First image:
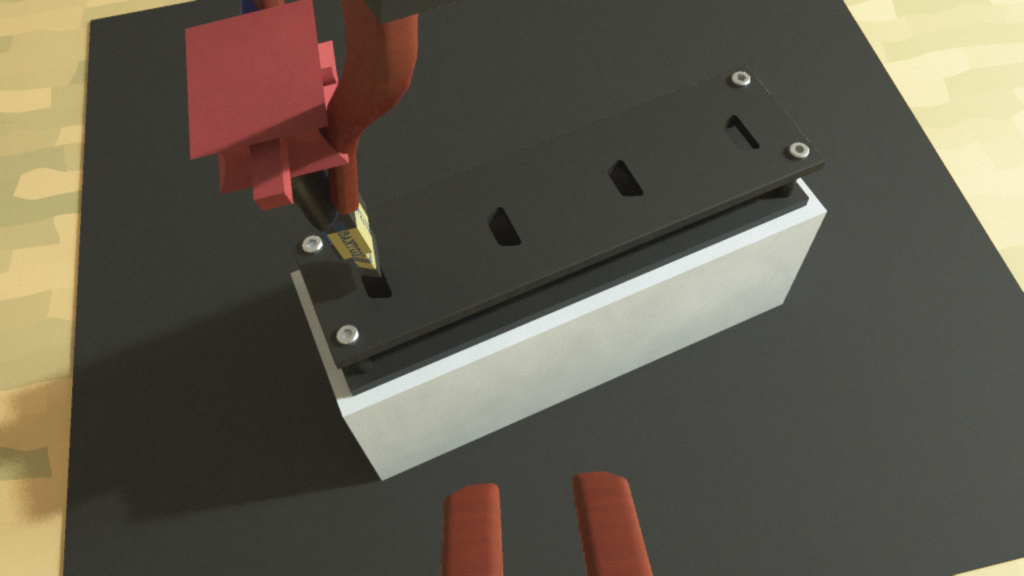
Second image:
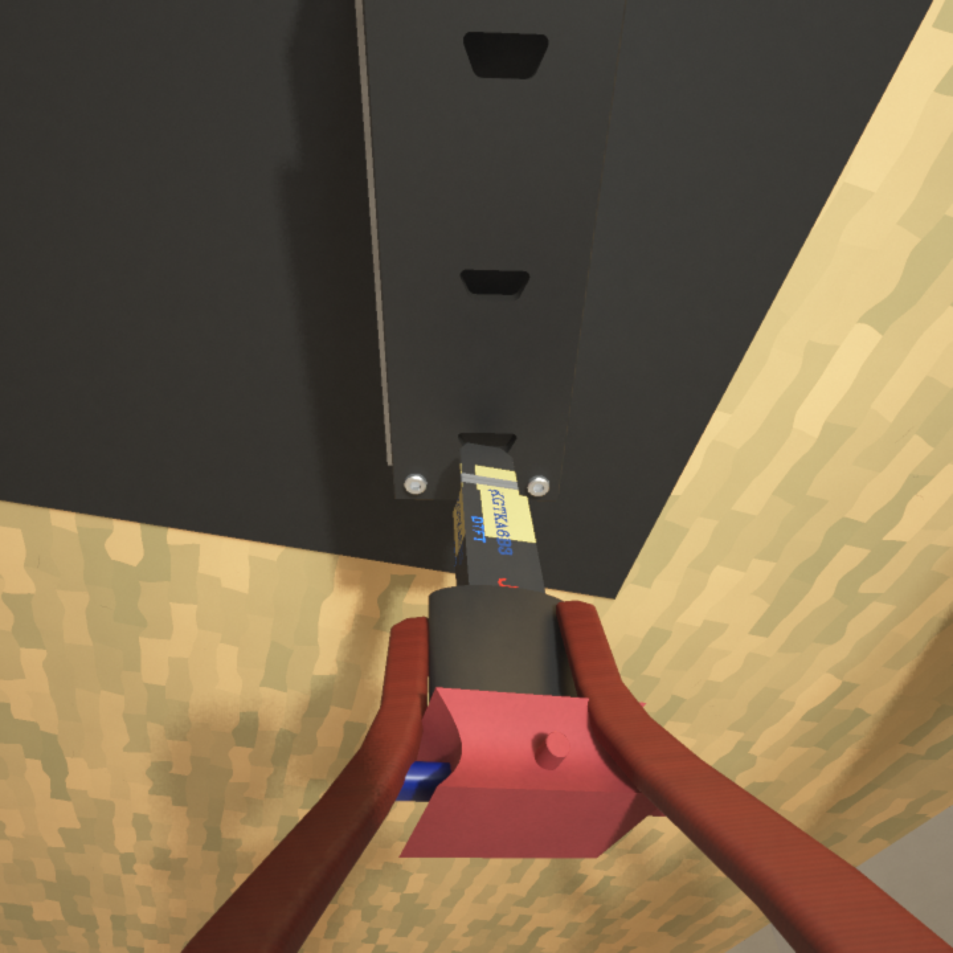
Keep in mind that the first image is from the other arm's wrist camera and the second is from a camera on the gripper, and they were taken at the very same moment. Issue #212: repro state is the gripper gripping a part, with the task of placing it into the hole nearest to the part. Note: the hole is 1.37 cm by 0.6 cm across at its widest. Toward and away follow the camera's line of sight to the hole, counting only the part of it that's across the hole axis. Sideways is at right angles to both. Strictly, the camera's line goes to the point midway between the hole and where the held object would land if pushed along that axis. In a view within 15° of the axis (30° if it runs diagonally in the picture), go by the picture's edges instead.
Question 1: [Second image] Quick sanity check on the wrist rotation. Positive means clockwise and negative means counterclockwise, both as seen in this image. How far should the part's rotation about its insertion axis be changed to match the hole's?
-13°
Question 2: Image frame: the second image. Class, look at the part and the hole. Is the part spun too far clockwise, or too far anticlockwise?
clockwise
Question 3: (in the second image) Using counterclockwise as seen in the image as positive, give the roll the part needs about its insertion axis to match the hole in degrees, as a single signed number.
13
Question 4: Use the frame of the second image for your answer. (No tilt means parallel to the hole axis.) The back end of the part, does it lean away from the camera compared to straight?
Yes
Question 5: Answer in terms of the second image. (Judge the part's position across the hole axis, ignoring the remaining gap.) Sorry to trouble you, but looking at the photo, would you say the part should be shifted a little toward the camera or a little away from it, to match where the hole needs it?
away
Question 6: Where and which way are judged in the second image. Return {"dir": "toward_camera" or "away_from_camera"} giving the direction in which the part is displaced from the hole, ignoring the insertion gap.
{"dir": "toward_camera"}
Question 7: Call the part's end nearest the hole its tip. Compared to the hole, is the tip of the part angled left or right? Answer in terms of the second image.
Left.
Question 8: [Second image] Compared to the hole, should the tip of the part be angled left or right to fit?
Right.
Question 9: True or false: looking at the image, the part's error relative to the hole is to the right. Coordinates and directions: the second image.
False
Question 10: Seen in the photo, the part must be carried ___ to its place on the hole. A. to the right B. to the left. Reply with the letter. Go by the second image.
A
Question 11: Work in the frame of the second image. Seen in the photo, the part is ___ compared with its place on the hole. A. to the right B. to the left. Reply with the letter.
B
